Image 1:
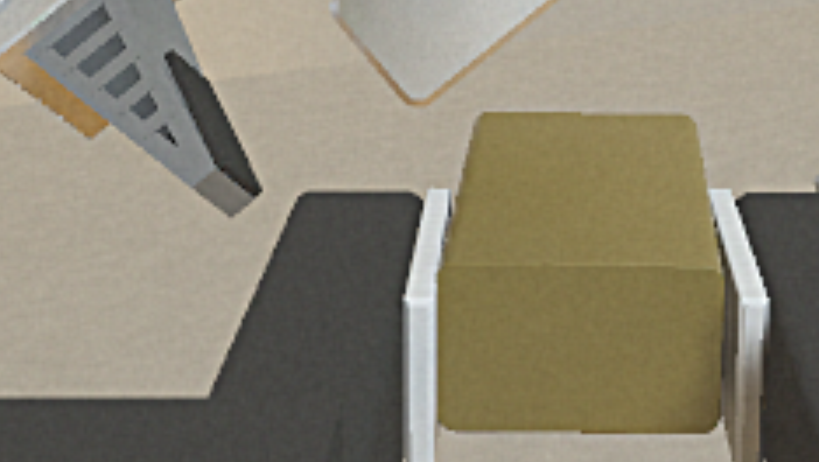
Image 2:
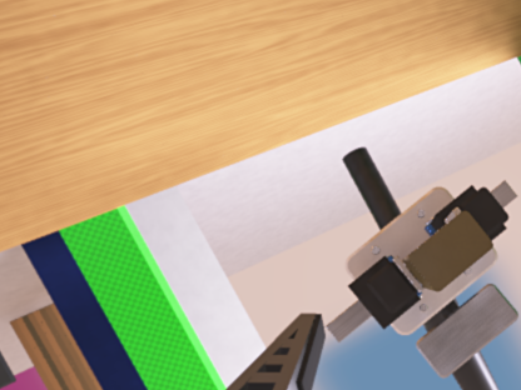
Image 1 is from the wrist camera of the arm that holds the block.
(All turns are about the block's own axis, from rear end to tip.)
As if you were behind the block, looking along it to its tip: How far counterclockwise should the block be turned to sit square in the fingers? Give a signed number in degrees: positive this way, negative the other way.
0
